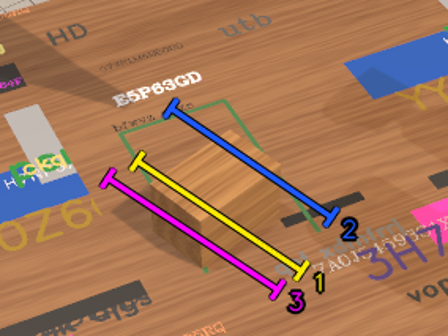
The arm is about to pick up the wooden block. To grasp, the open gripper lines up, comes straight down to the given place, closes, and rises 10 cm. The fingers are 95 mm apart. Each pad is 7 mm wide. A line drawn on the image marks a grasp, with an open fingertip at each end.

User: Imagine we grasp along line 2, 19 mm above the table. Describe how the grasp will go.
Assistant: It's held firmly, and lifts cleanly.
